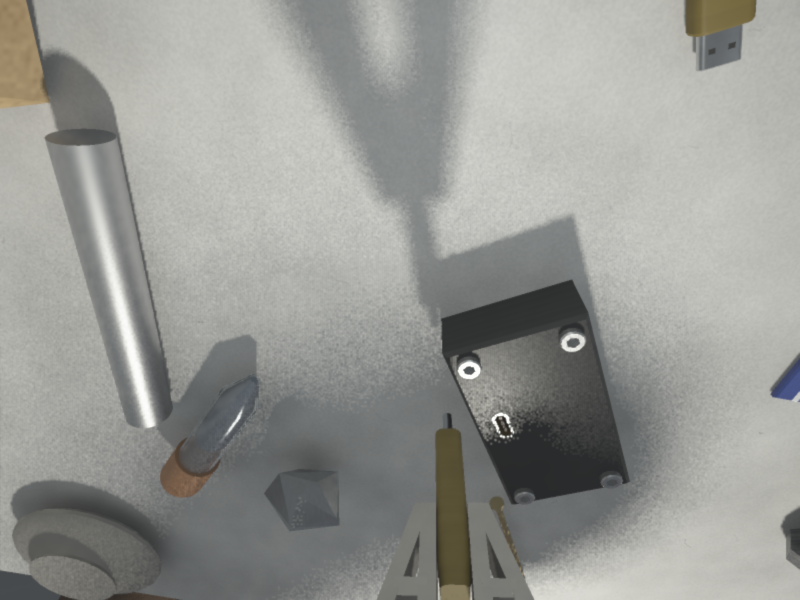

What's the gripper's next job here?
Tilt the grasped plug's back end 2° further from the camera, pivoting on its tip. Twist it 18° anticlockwise, as seen from its back end. Move the grasped plug 16 mm to the right and 6 mm further from the camera. Then push it straight in.
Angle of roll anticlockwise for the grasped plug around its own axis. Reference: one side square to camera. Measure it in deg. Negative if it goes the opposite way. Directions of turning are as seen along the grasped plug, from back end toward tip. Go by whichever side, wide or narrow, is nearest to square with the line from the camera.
0
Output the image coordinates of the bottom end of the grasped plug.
(447, 423)
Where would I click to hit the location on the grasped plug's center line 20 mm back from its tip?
(450, 482)
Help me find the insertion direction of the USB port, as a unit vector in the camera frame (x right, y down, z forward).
[0.06, -0.54, 0.84]
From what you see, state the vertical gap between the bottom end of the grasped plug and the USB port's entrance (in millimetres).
3
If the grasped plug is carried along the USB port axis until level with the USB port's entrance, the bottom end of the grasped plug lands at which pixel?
(447, 415)
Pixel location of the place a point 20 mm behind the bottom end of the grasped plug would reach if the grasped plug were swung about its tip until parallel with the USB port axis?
(449, 484)
